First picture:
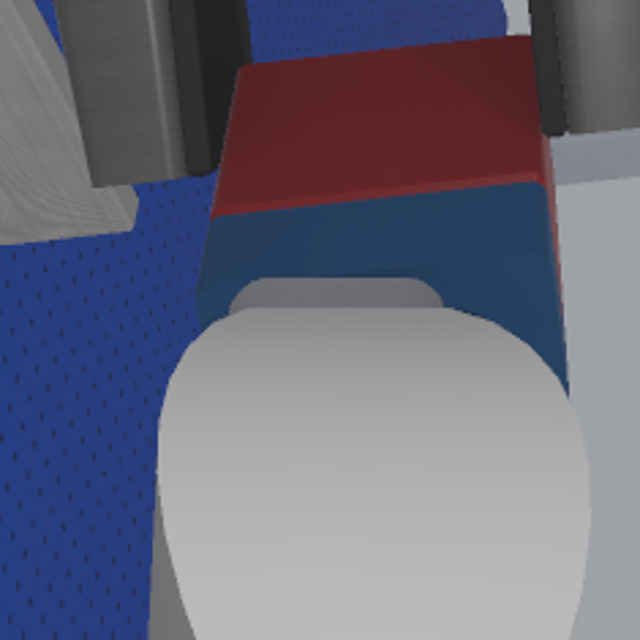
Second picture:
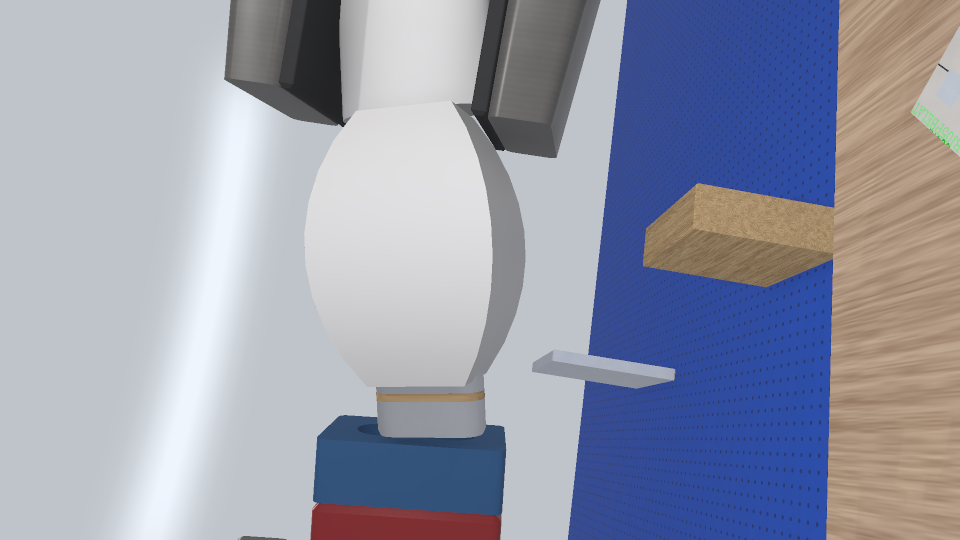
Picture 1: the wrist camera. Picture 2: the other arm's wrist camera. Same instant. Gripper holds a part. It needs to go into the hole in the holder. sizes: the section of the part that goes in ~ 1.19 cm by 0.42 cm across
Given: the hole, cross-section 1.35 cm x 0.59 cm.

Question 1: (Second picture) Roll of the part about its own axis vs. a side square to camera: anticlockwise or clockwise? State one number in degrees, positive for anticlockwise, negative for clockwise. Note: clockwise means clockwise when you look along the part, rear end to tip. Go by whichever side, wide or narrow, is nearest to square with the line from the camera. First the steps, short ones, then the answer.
Across its tip, its midline runs from [382, 432] to [482, 433]
Square to the camera, that would run from [379, 436] to [483, 429]
So it's rolled about 19° clockwise
So: -19
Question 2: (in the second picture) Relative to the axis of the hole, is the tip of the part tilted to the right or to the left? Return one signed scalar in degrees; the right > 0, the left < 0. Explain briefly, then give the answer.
Tip at [431, 433]
30 mm back along its center line: [419, 152]
If it were straight, that would be at [450, 152]
The difference has a component of 31.1 px to the left
At about 9.37 px/mm, that's 31.1 / 9.37 = 3.3 mm
Its rear end leans asin(3.3 / 30) = 6° that way, so its tip points to the right
So: 6
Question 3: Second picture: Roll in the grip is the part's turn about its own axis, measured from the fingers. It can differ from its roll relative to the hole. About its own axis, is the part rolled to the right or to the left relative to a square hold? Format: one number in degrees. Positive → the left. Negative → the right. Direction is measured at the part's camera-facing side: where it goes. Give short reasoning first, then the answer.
Across its tip, its midline runs from [382, 432] to [482, 433]
Square in the fingers, that would run from [381, 434] to [483, 432]
So it's rolled about 6° to the left
So: 6
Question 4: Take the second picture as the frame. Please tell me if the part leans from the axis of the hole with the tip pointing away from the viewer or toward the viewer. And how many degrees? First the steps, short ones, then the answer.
If it were straight, the part would be seen about 77° from end-on
It's seen about 78° from end-on
Its rear end leans 78 - 77 = 1° away from the viewer, so its tip points toward the viewer
So: Toward, 1°
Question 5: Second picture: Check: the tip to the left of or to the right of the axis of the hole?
Right
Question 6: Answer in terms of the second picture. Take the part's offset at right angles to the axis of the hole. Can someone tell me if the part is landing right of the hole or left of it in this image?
It's landing right of it.
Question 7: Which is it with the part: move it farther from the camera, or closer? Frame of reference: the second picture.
Move it farther from the camera, 5.0 mm.
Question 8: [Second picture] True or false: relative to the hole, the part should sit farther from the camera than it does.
True
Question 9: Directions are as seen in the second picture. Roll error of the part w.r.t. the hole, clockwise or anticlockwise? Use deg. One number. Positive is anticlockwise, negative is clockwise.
-13
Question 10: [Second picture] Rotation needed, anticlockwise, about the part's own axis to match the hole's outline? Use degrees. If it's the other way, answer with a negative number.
13
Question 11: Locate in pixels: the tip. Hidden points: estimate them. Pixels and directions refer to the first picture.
[336, 306]
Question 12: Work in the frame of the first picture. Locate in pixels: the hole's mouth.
[386, 356]
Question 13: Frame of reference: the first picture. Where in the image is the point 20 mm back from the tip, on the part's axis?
[360, 582]
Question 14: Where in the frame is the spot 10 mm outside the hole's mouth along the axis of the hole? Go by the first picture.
[379, 485]
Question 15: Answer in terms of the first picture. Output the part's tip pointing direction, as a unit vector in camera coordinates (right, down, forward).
[-0.16, -0.46, 0.87]
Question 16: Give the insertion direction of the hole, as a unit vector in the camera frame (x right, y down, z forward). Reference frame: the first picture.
[-0.05, -0.47, 0.88]
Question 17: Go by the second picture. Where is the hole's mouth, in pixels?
[416, 431]
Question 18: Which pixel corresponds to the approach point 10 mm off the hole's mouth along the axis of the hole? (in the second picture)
[422, 343]
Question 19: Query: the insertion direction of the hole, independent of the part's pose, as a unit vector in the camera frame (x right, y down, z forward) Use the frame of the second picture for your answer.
[-0.07, 1.00, -0.01]
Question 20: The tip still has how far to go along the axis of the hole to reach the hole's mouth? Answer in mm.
1.1 mm
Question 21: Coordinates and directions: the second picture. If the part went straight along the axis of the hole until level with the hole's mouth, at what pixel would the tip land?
[431, 443]
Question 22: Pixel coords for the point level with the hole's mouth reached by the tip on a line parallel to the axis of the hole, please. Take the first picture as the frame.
[338, 293]
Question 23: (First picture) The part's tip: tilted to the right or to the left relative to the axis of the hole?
Left
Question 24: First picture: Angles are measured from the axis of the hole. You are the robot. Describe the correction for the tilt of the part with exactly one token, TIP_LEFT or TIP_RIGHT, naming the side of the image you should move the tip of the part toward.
TIP_RIGHT
